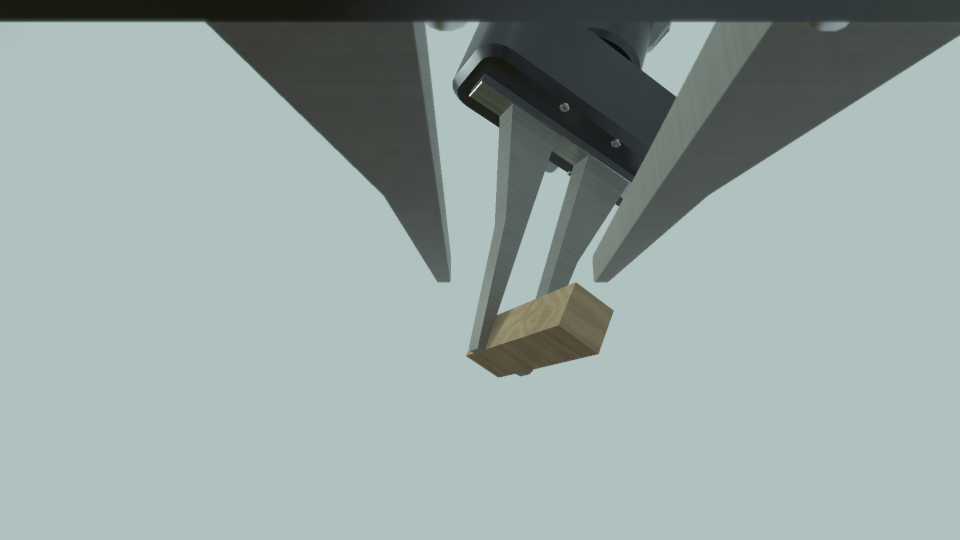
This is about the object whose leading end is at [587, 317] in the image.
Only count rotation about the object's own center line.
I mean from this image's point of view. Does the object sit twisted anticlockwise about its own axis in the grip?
no
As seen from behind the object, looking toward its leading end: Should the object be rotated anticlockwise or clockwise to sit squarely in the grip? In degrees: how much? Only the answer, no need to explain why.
7° clockwise
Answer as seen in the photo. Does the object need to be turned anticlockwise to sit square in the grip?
yes
